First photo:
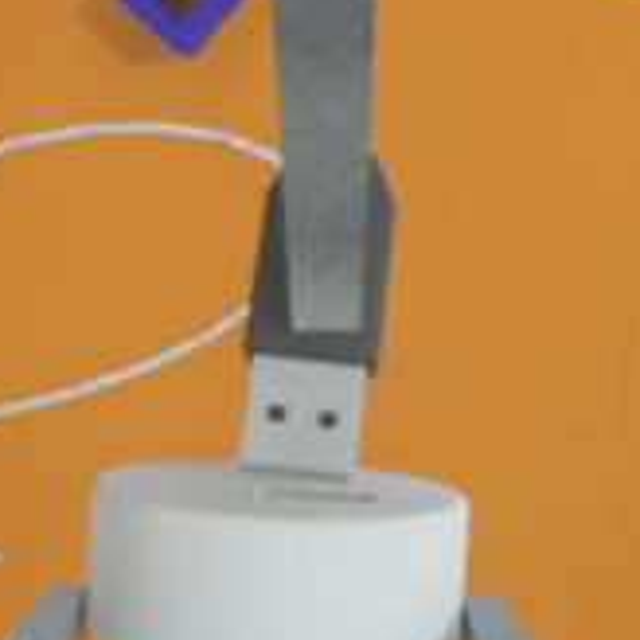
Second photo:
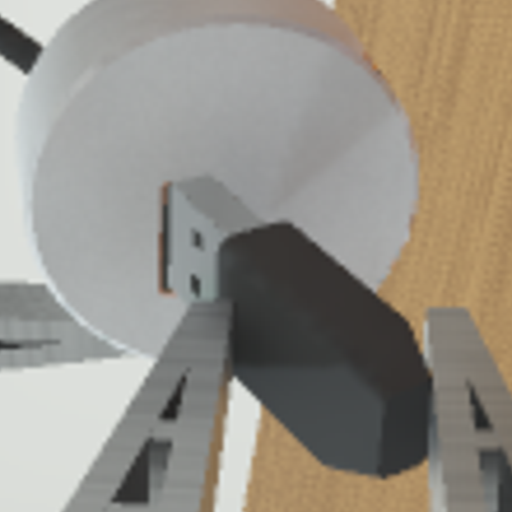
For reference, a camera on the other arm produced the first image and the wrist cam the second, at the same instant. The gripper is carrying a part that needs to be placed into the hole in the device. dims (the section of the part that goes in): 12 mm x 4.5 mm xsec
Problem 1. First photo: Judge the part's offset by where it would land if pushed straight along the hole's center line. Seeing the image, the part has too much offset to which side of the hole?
The left

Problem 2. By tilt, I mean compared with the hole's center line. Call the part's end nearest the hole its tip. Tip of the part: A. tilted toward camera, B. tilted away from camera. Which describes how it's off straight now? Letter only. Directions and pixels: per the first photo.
A

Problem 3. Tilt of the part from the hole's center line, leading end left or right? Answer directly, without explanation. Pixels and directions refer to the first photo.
left

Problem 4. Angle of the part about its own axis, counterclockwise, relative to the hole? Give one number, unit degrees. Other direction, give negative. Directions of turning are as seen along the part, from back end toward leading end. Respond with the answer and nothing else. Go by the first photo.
2

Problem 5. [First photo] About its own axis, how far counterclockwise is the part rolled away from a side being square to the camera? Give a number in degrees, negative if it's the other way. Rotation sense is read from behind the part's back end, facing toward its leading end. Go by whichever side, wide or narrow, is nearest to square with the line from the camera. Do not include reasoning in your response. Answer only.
-3
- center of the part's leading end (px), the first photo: (295, 474)
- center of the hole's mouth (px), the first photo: (314, 495)
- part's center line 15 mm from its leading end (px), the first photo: (313, 338)
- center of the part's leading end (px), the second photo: (188, 229)
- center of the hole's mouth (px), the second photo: (186, 238)
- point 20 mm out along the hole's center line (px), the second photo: (220, 341)
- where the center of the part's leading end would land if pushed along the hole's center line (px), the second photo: (185, 219)
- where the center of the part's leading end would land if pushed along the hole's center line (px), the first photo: (294, 494)

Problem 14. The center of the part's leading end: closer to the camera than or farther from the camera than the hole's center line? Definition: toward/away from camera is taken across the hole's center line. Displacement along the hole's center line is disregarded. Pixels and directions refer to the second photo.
closer

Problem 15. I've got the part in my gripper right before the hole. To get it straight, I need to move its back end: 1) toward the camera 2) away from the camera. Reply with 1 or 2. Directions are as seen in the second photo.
1

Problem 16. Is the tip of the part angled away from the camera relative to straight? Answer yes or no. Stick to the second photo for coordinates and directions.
no

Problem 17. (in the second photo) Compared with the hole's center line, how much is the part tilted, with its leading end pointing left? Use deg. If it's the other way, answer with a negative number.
18
